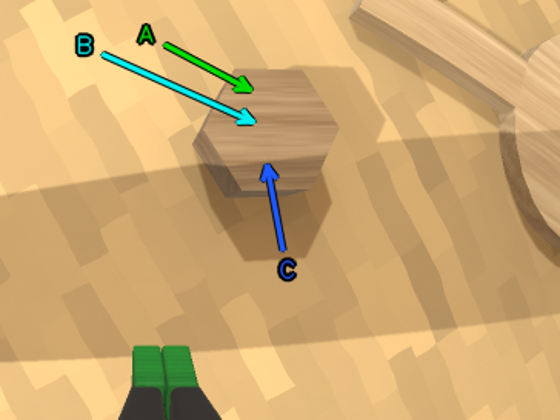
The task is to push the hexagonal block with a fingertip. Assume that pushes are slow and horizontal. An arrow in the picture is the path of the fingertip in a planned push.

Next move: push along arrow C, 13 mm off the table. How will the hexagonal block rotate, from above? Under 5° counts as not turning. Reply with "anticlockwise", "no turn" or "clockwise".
no turn
